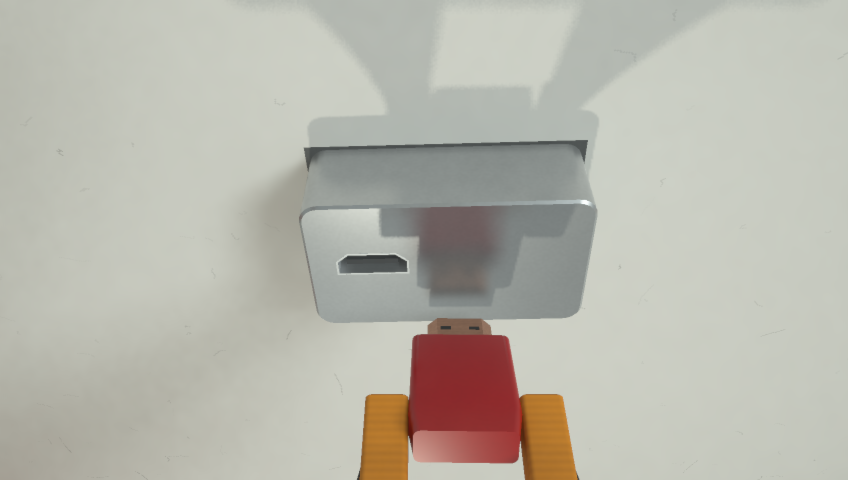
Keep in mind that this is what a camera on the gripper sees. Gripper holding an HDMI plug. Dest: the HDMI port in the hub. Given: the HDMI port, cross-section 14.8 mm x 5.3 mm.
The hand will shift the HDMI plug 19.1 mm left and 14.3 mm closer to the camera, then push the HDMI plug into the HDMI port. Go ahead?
Not yet. Swing the HDMI plug's back end 18.1 deg farther from the camera, pivoting on its tip. Then make that move, and guide it straight in.
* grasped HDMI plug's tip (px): (459, 326)
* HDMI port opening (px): (372, 263)
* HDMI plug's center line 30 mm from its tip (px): (464, 412)
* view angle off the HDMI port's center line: 44.6 deg
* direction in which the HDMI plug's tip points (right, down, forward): [0.02, -0.40, 0.91]
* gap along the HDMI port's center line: 5.1 mm
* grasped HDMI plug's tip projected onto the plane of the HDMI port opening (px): (458, 309)
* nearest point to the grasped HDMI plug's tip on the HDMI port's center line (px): (371, 280)
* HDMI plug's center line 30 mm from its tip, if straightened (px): (465, 446)
